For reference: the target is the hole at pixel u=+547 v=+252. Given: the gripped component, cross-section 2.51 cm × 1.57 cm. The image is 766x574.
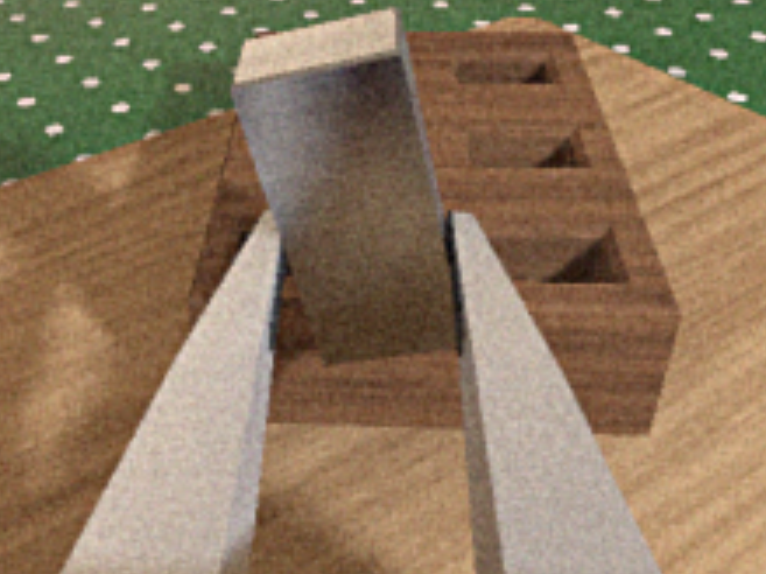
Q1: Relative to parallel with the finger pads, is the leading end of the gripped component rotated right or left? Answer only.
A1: Right

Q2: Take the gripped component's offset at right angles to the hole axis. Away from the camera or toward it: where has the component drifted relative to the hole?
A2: Toward it

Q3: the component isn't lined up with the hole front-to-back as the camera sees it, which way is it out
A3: forward, toward the camera

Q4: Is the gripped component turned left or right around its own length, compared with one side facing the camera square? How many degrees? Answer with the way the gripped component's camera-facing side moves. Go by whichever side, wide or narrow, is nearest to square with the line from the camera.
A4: Left, 10 degrees

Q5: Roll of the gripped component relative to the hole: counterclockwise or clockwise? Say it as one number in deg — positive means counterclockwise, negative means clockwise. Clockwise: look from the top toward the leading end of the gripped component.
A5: 0

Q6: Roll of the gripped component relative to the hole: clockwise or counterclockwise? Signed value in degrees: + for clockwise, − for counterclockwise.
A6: 0

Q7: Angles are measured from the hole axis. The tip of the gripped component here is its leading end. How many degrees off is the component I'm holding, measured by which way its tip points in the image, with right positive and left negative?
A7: 13°

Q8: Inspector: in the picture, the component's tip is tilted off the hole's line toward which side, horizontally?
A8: Right
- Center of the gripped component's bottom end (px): (394, 329)
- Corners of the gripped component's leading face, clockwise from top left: (332, 313), (457, 294), (462, 347), (329, 366)
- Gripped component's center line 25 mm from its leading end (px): (364, 219)
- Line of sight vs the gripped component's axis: 49 degrees
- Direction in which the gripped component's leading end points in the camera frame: [0.26, 0.79, 0.55]
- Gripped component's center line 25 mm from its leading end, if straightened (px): (399, 216)
